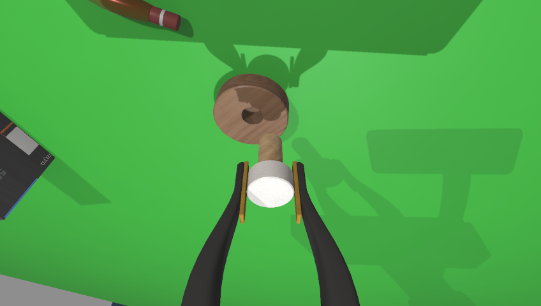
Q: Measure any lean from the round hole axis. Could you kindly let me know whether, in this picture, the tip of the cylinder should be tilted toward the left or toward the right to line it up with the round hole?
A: The tip should be tilted toward the right.

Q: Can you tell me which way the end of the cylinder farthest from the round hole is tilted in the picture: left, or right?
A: Right

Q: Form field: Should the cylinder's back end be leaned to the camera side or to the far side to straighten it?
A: The back end should be leaned 5.5° to the far side.

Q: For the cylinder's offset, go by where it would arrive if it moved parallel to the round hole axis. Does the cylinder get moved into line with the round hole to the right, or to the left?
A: left
